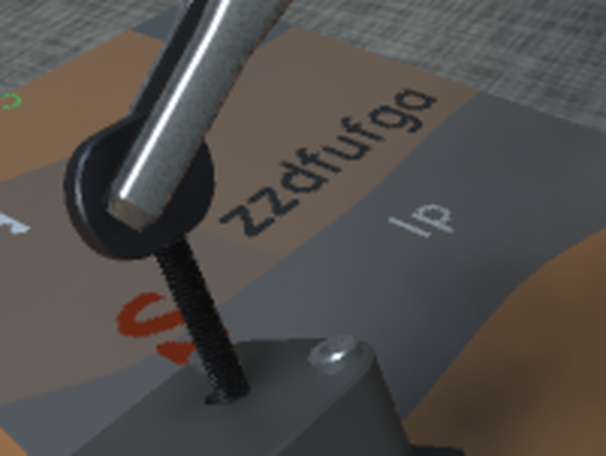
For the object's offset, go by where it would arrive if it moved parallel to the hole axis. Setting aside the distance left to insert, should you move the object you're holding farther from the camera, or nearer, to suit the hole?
Farther

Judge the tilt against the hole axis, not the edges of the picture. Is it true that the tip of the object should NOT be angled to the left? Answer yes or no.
yes

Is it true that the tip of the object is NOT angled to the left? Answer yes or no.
no

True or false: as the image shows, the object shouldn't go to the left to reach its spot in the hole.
False

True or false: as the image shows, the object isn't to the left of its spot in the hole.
True

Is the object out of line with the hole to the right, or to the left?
right
